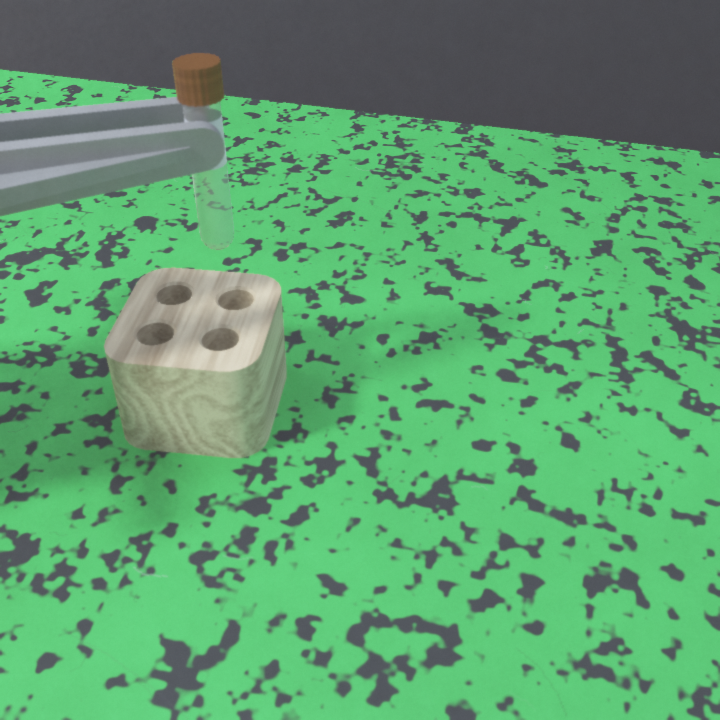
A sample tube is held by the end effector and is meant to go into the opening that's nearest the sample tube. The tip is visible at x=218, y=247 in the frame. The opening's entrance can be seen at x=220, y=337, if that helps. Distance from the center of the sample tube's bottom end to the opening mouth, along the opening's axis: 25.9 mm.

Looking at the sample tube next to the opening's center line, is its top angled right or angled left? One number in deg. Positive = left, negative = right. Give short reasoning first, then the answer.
Tip at x=218, y=247
30 mm back along its center line: x=205, y=140
If it were straight, that would be at x=206, y=142
The difference has a component of 0.5 px left
At about 4.18 px/mm, that's 0.5 / 4.18 = 0.1 mm
Its top leans asin(0.1 / 30) = 0° that way
So: 0

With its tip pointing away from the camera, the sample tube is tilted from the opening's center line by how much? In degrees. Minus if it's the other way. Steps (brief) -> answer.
Tip at x=218, y=247
30 mm back along its center line: x=205, y=140
If it were straight, that would be at x=206, y=142
The difference has a component of 2.4 px away from the camera
At about 1.9 px/mm, that's 2.4 / 1.9 = 1.3 mm
Its top leans asin(1.3 / 30) = 2° that way, so its tip points towards the camera
So: -2

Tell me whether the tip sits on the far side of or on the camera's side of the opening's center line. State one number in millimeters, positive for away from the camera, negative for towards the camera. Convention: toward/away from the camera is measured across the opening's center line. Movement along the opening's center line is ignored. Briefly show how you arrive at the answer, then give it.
Tip at x=218, y=247, opening at x=220, y=337
Gap along the axis ≈ 25.9 mm
Pushed straight in, it lands at x=228, y=325
Its miss has a component of 10.9 px away from the camera
Scale that way ≈ 2.21 px/mm
Offset = 10.9 / 2.21 = 4.9 mm
So: 4.9

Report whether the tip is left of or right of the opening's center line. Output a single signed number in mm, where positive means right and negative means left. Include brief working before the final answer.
Tip at x=218, y=247, opening at x=220, y=337
Gap along the axis ≈ 25.9 mm
Pushed straight in, it lands at x=228, y=325
Its miss has a component of 9.2 px right
Scale that way ≈ 3.64 px/mm
Offset = 9.2 / 3.64 = 2.5 mm
So: 2.5
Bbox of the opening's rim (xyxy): [201, 325, 238, 349]
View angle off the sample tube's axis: 60°
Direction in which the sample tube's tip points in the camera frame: [0.01, 0.79, 0.61]
